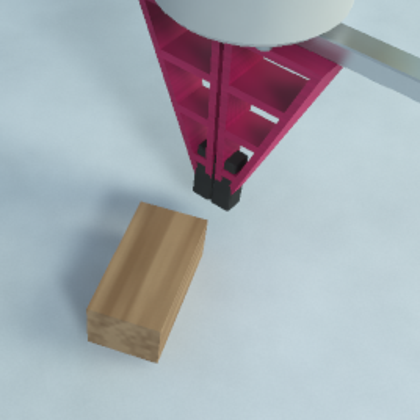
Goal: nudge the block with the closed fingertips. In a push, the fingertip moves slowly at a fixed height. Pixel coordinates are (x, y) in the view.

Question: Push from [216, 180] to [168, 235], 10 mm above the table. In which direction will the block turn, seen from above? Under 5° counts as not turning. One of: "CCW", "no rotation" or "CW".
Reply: no rotation
